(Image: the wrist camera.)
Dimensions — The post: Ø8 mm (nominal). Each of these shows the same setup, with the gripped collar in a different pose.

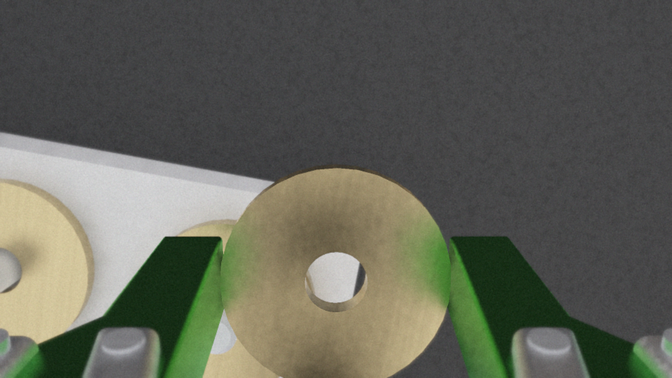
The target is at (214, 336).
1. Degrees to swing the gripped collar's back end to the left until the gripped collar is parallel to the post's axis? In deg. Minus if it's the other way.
+1

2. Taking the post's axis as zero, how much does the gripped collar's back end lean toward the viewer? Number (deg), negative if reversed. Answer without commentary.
+1
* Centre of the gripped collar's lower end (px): (335, 274)

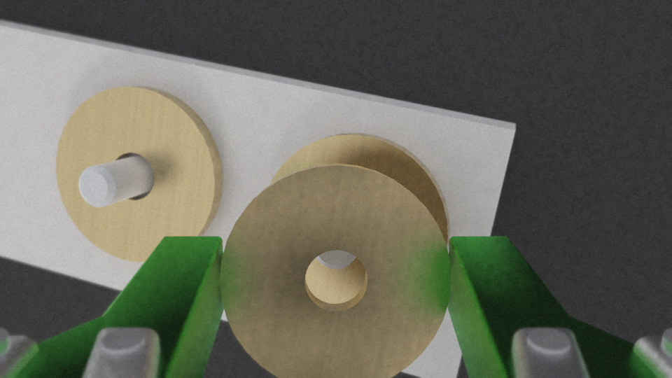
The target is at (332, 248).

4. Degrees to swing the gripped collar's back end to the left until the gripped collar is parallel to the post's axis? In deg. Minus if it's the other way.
+17

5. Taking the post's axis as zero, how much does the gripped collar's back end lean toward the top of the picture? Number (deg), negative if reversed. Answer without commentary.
+4
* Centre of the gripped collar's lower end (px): (335, 274)

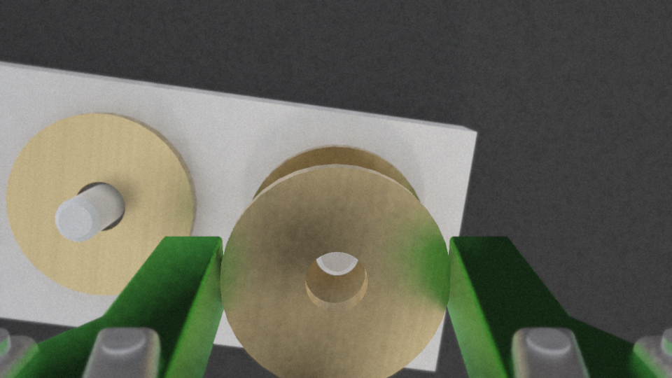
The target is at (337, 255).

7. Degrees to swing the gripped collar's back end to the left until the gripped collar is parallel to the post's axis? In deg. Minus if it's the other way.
+2

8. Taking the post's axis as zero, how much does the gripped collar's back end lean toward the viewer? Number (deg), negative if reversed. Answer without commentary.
0
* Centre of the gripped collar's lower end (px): (335, 274)
